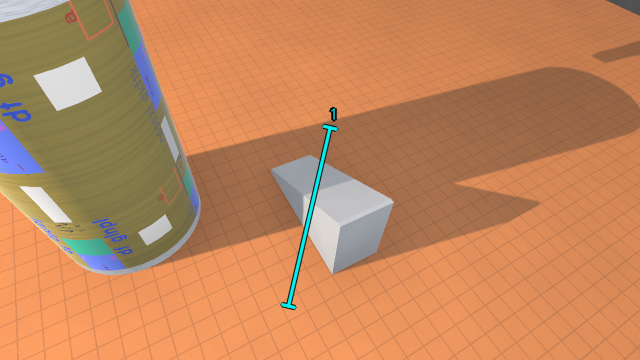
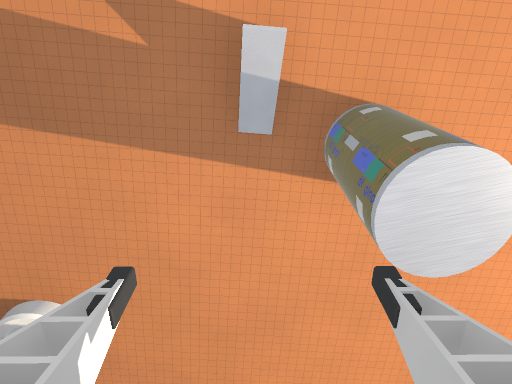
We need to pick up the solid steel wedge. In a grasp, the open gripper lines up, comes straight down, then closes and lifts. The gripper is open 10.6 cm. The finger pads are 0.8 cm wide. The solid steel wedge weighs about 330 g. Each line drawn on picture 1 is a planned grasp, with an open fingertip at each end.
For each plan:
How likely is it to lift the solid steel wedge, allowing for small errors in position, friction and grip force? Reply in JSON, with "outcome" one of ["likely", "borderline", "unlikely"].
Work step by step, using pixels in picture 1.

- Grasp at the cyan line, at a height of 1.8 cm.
Open fingertips: (288, 306) and (330, 127)
Way in: clear.
The fingers overlap it by 1.5 cm from their tips.
They meet a corner or a slope.
That's too steep for friction to hold.
Answer: {"outcome": "unlikely"}
